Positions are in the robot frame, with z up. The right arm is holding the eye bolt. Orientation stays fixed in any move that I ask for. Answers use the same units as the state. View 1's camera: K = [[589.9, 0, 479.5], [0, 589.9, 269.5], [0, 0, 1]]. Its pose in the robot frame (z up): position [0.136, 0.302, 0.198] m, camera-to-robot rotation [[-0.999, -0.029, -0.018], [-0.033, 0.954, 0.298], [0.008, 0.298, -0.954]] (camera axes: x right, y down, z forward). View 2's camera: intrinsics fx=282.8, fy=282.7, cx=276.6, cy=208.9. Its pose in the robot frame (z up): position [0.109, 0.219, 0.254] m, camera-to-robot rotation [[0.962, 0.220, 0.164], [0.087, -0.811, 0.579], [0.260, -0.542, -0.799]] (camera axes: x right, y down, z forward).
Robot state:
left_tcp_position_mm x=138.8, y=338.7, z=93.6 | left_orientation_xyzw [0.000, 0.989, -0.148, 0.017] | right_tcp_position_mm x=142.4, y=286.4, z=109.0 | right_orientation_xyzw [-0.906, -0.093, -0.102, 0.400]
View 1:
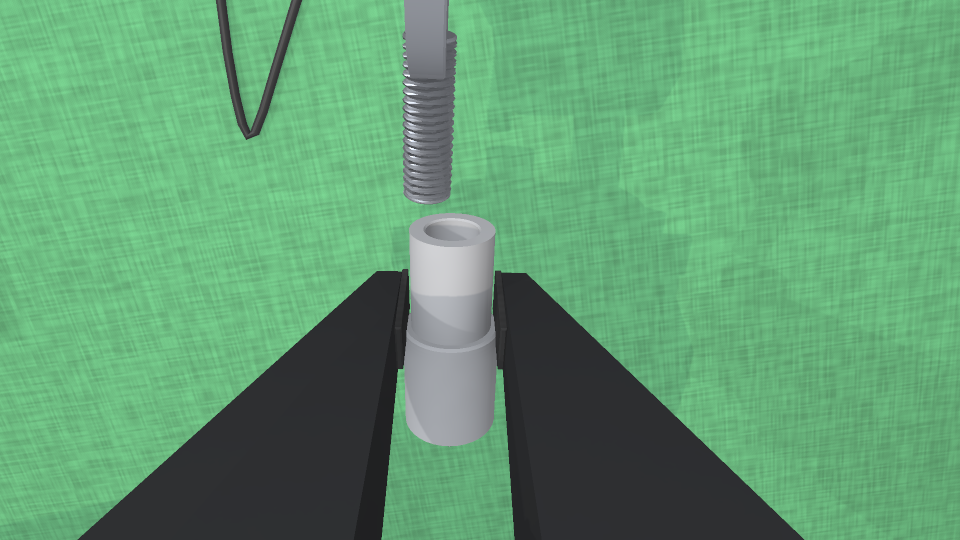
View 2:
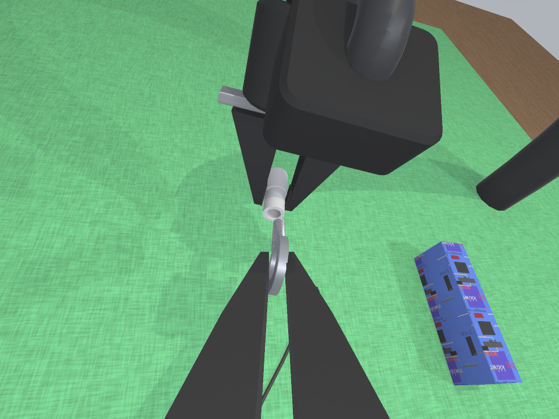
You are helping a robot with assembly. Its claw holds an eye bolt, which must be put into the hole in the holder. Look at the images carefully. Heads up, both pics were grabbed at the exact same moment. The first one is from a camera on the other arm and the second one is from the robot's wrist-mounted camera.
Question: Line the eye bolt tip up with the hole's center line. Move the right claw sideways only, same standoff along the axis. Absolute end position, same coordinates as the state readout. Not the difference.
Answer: x=138.1, y=286.5, z=109.7
